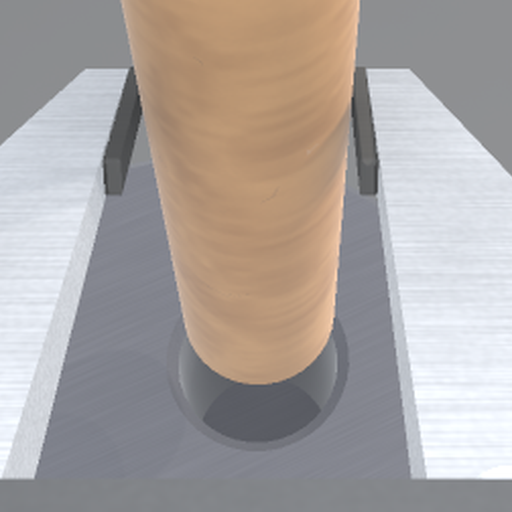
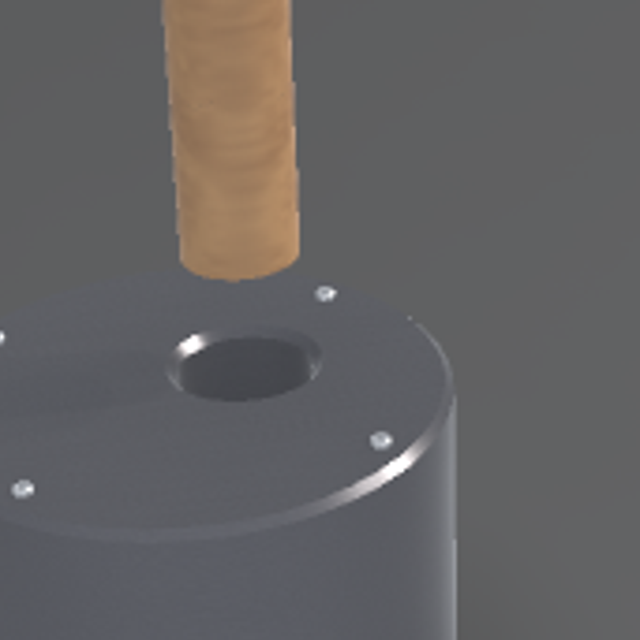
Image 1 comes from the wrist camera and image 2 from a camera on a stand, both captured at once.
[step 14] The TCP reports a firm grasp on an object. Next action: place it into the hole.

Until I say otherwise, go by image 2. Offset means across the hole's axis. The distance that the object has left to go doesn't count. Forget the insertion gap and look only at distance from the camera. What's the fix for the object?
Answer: Move it away from the camera.
